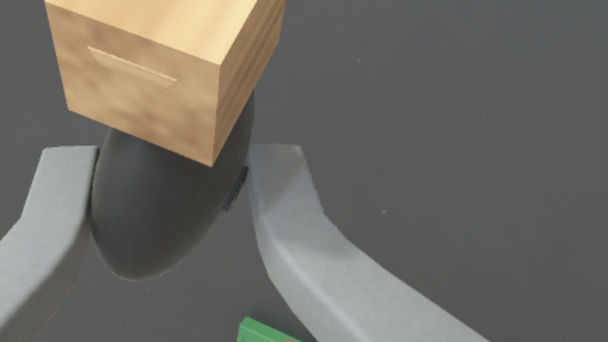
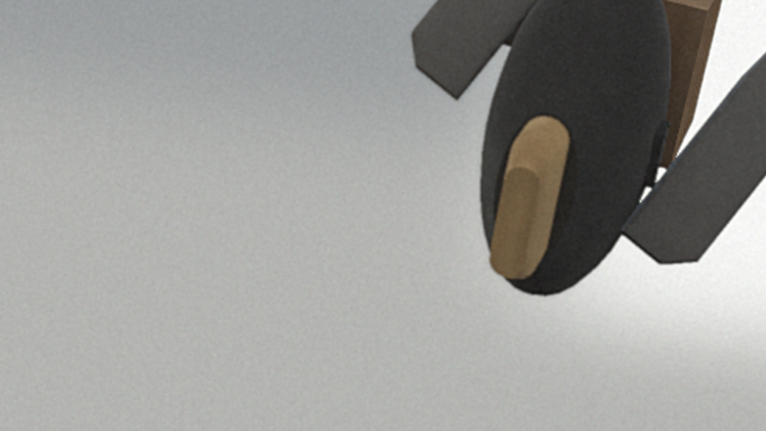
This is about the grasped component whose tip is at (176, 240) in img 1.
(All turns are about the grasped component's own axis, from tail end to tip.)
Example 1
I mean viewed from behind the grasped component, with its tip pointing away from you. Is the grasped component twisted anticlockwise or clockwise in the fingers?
clockwise
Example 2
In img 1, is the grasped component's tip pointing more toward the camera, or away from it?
away
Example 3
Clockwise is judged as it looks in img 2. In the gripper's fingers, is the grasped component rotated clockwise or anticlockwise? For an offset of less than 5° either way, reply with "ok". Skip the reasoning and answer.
anticlockwise
